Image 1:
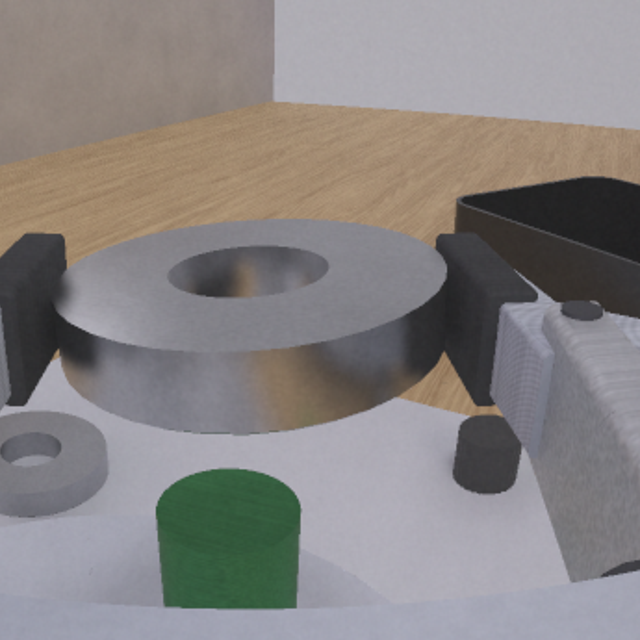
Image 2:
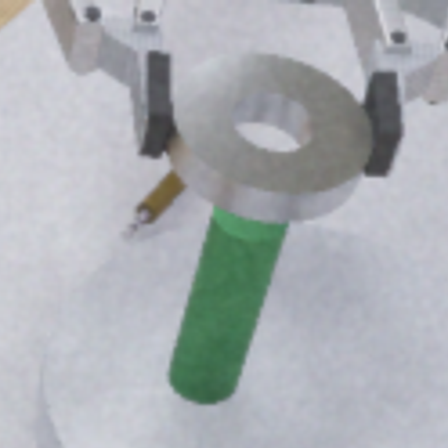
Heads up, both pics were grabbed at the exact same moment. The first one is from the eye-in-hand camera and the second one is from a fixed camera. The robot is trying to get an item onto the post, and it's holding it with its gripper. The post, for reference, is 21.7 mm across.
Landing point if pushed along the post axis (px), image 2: (239, 227)
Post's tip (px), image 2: (251, 214)
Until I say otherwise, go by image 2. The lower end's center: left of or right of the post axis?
Left
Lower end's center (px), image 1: (252, 337)
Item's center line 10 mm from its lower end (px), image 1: (248, 270)
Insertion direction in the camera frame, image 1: [0.00, 0.98, 0.20]
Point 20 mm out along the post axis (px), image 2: (268, 157)
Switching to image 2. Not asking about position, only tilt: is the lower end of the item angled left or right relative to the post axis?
Left
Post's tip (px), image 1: (228, 508)
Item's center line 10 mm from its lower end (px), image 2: (273, 122)
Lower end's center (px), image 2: (261, 151)
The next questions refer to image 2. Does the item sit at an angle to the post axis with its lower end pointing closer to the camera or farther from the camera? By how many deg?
0°
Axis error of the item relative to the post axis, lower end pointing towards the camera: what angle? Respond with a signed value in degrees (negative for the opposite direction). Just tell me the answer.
0
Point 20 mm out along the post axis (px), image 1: (226, 395)
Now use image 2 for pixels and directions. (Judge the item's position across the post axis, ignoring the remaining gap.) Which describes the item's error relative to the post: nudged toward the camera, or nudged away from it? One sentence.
It's nudged toward the camera.
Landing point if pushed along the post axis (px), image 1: (252, 486)
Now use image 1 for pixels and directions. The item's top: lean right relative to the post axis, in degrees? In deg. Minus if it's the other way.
-4
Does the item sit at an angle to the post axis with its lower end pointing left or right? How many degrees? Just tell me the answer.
Right, 4°
